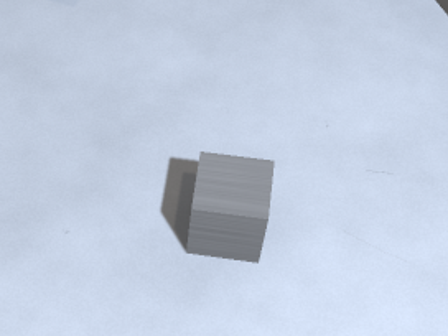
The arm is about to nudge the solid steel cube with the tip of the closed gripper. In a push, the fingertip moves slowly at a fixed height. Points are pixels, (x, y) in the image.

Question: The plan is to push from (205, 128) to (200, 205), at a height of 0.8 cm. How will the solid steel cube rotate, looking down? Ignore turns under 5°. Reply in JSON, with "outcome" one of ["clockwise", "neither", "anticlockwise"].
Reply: {"outcome": "anticlockwise"}
